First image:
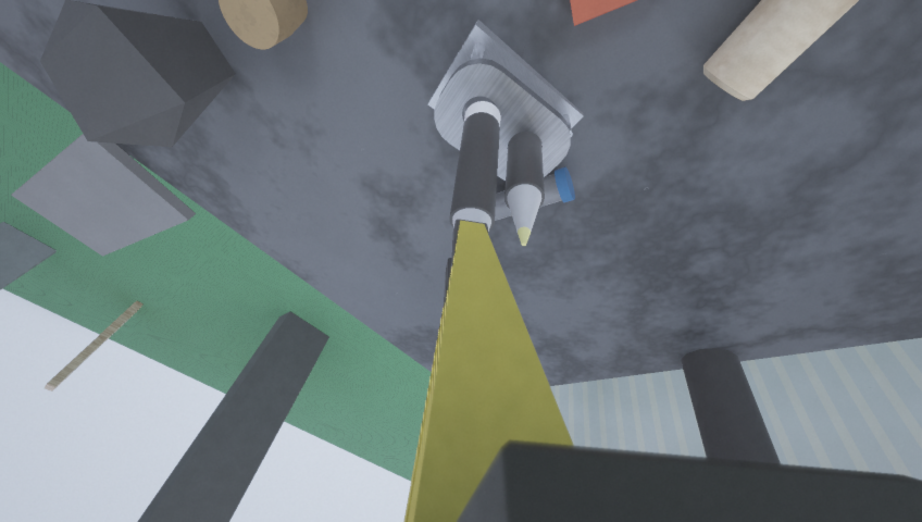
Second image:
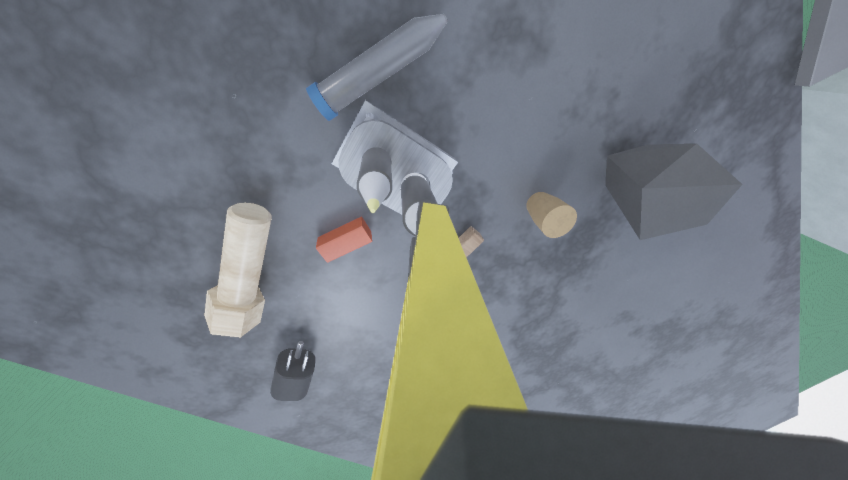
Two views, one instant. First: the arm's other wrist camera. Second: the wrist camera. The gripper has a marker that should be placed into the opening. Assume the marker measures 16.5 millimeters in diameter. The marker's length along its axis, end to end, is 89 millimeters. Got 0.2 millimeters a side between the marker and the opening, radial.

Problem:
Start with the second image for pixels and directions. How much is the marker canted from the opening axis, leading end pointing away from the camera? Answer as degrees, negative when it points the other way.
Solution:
8

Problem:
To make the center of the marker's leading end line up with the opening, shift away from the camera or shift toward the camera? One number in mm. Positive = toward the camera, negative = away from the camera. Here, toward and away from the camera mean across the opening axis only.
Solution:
-0.5

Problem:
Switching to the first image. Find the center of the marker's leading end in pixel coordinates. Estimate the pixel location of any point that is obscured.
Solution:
(482, 116)

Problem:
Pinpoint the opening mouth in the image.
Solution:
(480, 114)

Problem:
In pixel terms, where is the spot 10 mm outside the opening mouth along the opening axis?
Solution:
(478, 125)

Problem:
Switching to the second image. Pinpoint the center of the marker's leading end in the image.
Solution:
(414, 186)

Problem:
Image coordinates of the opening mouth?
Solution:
(416, 186)

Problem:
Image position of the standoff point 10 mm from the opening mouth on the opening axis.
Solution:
(418, 192)

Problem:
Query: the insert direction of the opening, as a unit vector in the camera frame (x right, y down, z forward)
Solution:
[-0.11, -0.49, 0.86]

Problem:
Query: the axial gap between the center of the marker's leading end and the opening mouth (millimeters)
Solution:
1.2 mm

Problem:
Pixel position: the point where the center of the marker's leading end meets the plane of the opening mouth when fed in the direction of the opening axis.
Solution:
(414, 185)

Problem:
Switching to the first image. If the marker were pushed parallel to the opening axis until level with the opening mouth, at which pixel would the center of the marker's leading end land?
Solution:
(483, 115)

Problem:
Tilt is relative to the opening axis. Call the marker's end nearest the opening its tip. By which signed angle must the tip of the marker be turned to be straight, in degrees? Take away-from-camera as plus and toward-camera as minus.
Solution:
+8°

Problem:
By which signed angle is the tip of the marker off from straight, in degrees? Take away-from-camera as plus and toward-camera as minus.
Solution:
-8°
